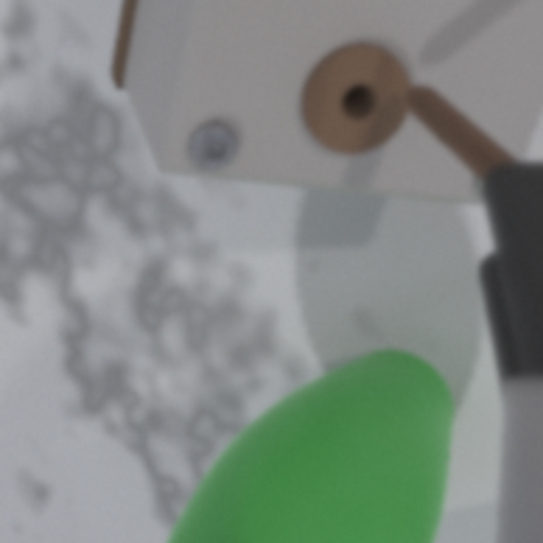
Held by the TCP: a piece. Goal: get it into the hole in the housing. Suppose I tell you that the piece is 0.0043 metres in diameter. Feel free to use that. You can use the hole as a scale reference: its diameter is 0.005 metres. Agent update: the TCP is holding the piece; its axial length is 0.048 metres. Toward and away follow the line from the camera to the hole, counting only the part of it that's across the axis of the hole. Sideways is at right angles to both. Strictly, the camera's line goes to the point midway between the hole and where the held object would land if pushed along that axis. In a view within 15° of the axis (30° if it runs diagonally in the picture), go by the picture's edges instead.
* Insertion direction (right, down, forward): [-0.34, -0.45, 0.83]
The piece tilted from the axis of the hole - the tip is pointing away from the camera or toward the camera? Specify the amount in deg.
0.0°
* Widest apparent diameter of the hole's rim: 39 px
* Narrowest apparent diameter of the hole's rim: 33 px
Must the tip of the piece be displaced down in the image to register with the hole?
Yes
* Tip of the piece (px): (415, 94)
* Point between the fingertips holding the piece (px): (538, 221)
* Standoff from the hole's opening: 3.9 mm
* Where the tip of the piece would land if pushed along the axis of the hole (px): (403, 84)
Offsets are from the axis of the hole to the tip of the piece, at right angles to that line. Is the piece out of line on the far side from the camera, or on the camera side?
On the far side from the camera, 2.9 mm.
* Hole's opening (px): (359, 102)
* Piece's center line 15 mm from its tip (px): (466, 140)
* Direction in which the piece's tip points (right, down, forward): [-0.34, -0.45, 0.83]
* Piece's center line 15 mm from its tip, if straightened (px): (466, 140)
